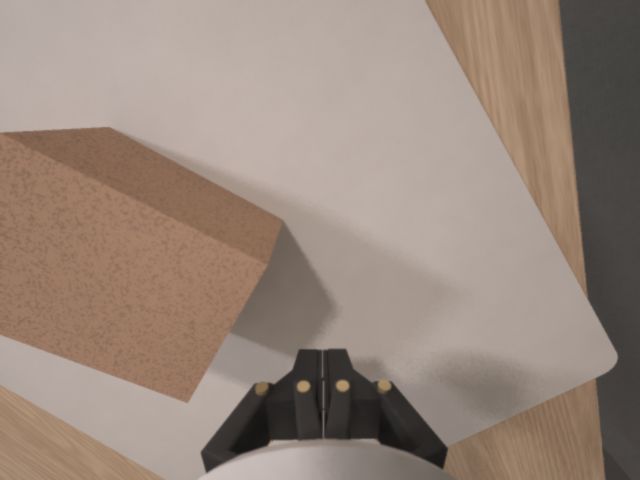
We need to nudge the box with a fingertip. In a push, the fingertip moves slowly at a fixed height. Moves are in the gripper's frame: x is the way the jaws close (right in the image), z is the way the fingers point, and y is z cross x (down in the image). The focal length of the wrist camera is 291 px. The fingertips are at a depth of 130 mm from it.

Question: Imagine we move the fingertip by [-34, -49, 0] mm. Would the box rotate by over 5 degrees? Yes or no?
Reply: Yes

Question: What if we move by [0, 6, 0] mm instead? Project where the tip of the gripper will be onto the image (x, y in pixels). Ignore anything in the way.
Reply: [322, 376]
